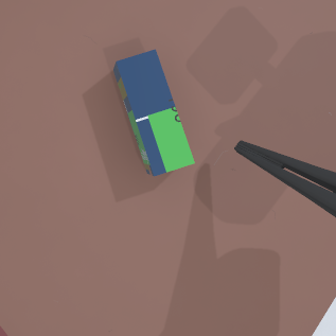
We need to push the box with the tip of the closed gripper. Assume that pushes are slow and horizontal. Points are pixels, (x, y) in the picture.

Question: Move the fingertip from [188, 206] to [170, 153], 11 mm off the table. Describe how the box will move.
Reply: It slides along with almost no turn.
